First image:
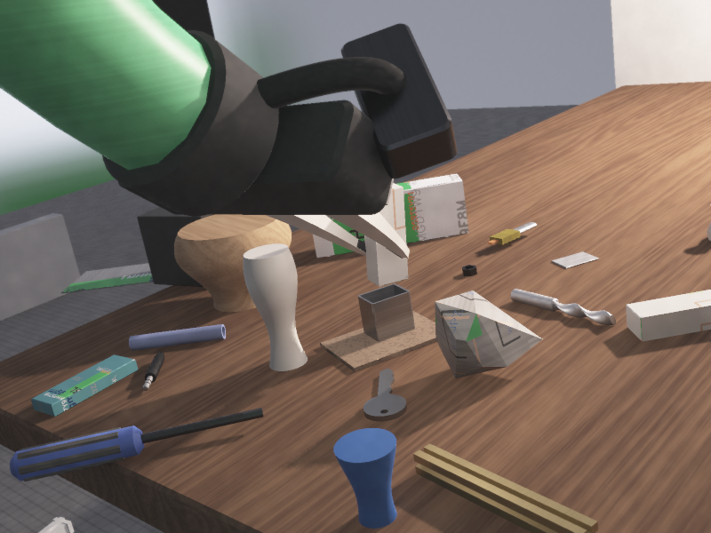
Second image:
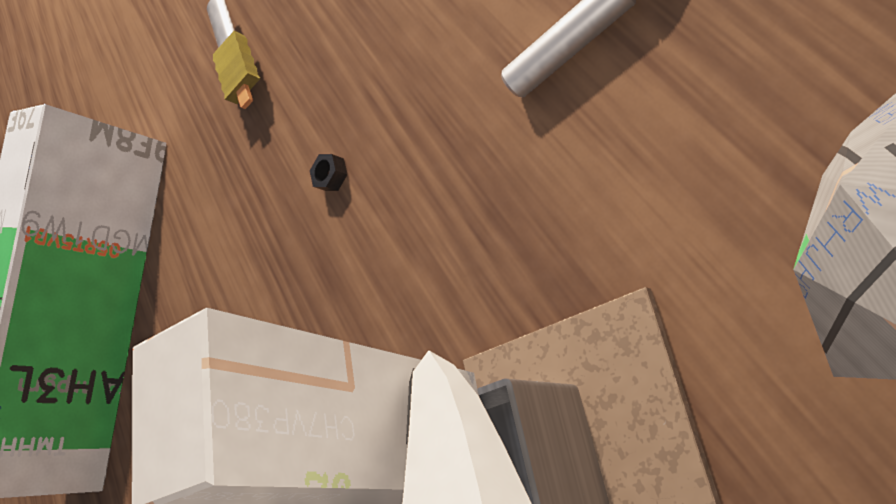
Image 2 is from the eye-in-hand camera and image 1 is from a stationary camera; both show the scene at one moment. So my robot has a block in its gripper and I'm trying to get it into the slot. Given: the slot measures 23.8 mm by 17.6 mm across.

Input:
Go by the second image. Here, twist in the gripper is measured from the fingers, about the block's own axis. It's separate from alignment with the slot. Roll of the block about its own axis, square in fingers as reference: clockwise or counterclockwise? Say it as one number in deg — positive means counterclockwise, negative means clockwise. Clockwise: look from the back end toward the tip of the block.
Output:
-28

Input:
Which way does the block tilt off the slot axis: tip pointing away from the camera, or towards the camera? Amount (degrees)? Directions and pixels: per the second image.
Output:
3 deg away

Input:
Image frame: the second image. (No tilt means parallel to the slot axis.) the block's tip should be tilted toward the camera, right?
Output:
yes

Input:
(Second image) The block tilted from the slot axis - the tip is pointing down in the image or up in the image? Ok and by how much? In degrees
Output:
4 deg down

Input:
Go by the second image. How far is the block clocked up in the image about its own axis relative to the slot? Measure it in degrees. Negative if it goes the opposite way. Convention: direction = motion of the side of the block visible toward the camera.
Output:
+1

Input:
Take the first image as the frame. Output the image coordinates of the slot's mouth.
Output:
x=383, y=293

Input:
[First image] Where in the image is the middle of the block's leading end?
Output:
x=387, y=279

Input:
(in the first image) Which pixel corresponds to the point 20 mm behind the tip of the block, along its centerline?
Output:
x=385, y=248

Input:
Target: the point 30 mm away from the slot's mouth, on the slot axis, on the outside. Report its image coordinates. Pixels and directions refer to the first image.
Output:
x=376, y=246

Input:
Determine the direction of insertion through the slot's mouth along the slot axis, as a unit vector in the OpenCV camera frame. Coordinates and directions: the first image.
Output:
[0.16, 0.93, 0.32]

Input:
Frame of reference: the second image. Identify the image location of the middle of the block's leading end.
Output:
x=454, y=441

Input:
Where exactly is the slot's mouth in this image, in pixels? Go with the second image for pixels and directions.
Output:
x=482, y=463

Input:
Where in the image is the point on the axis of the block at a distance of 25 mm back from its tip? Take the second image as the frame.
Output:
x=357, y=430

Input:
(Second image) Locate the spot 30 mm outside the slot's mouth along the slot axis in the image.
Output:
x=364, y=471

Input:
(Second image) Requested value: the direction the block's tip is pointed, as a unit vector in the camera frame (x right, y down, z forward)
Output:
[0.58, 0.26, 0.77]

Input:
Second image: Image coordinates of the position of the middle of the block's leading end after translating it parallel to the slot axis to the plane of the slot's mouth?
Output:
x=481, y=440

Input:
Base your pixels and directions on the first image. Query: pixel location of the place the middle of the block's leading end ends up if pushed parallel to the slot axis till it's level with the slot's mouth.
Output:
x=389, y=292
